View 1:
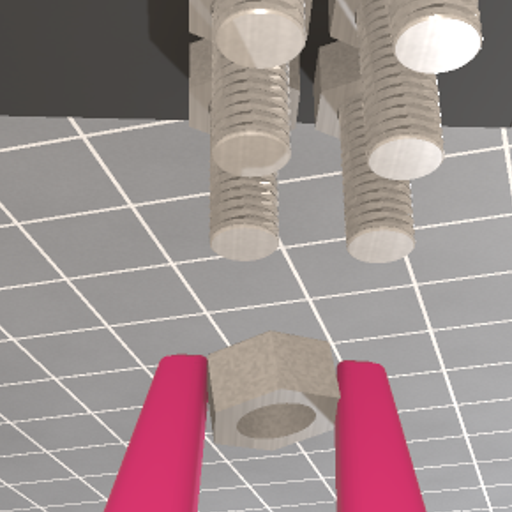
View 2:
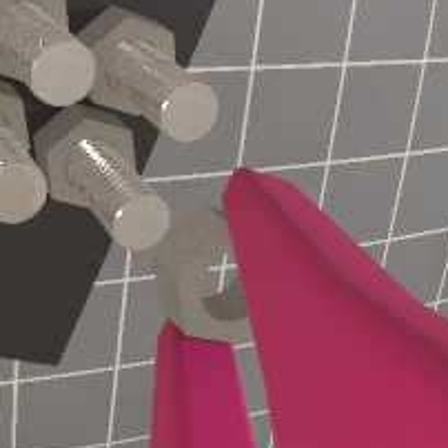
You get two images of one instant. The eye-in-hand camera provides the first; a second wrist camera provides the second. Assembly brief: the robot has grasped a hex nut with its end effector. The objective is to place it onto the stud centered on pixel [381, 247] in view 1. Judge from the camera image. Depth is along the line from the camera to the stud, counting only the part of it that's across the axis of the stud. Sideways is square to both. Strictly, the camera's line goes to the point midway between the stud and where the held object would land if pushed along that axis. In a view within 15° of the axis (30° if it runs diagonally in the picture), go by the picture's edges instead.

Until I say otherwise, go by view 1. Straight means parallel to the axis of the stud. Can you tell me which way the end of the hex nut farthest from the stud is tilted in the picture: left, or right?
Right
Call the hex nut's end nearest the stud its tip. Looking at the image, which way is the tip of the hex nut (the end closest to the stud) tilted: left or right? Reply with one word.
left
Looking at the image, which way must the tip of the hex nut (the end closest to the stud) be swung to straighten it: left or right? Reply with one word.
right
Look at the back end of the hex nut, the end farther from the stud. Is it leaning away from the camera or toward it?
Toward it
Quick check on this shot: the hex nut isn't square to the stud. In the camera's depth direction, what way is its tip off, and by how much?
Away from the camera, 2.8°
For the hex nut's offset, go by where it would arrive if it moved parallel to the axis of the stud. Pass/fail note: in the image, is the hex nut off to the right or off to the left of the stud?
Off to the left
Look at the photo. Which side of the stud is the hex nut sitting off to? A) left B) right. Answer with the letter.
A
